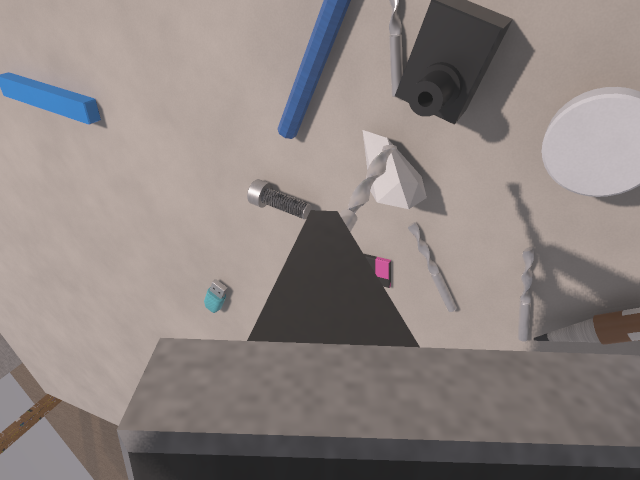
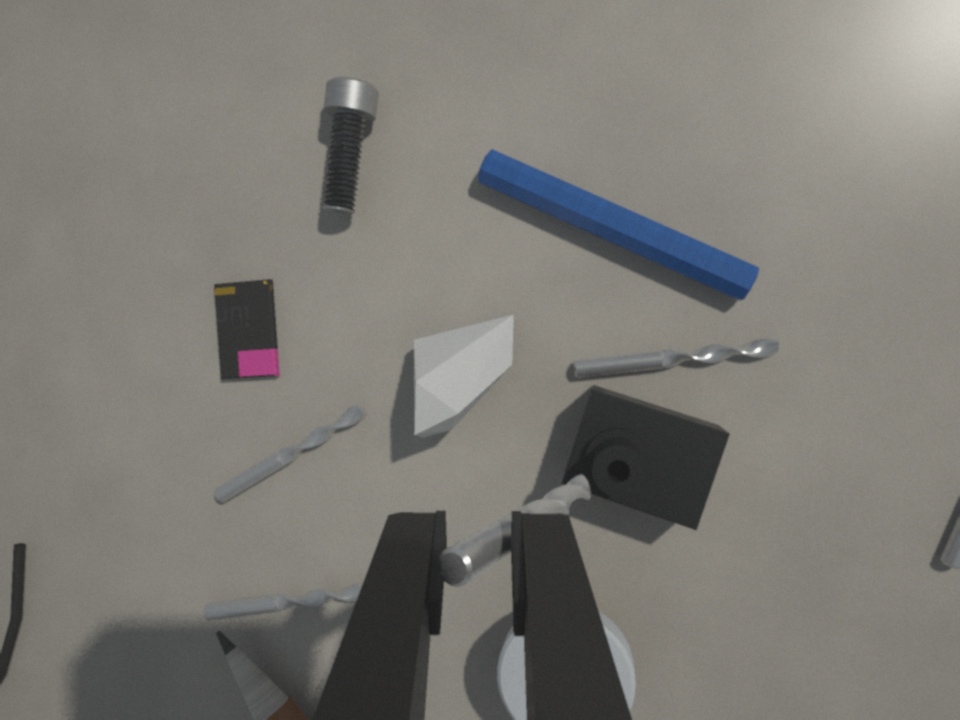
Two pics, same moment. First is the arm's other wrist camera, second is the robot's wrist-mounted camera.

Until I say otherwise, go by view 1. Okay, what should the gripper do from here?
Tilt the held drill bit's tail end 16 degrees up in the image, pivoting on its leading end. Shift the held drill bit 1 mm right and 7 mm up in the image. Then slide it straight in.
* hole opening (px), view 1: (425, 99)
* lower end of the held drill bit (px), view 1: (389, 147)
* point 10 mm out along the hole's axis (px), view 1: (416, 107)
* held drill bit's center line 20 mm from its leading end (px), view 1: (365, 189)
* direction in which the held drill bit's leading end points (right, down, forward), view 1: [0.45, -0.73, 0.51]
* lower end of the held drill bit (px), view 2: (583, 487)
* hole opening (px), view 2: (618, 471)
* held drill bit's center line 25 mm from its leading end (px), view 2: (539, 514)
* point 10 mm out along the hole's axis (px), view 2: (619, 479)
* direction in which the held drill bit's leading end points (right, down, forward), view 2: [0.44, -0.03, 0.90]
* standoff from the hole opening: 28 mm
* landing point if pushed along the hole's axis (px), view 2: (587, 463)
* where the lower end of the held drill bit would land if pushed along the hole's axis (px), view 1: (418, 119)
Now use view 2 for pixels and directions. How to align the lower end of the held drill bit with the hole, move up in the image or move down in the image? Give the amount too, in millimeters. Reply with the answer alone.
2 mm down
